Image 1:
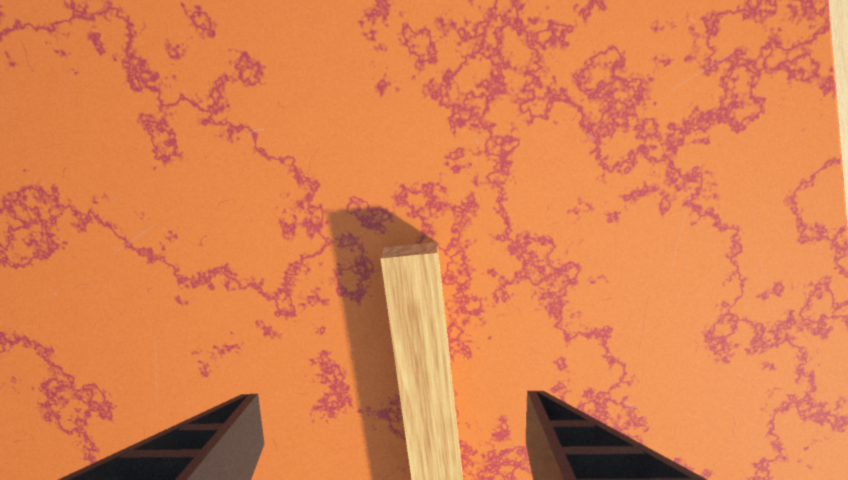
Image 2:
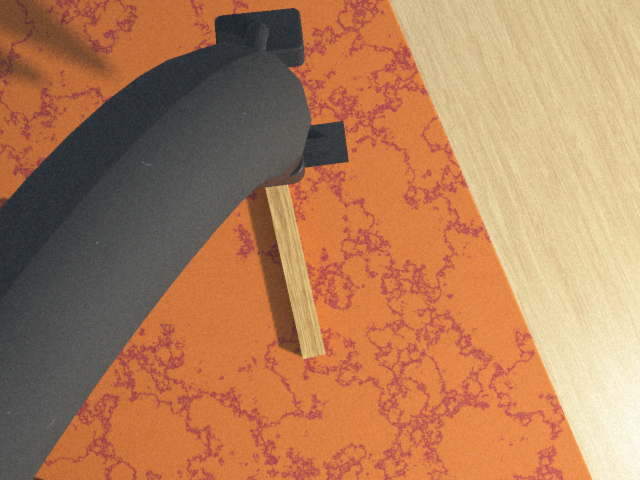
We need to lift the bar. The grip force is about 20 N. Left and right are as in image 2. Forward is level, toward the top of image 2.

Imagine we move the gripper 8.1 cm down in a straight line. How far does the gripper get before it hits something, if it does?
All the way
